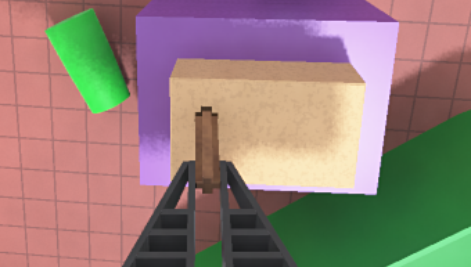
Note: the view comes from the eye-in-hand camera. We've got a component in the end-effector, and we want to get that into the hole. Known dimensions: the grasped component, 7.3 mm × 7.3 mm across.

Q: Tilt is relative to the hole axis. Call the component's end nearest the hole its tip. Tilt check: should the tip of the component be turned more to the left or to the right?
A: right
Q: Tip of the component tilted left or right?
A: Left
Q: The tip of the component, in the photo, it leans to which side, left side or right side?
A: left
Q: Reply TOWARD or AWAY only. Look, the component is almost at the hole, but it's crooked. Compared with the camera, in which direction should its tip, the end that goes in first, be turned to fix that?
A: AWAY
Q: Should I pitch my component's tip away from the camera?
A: Yes.
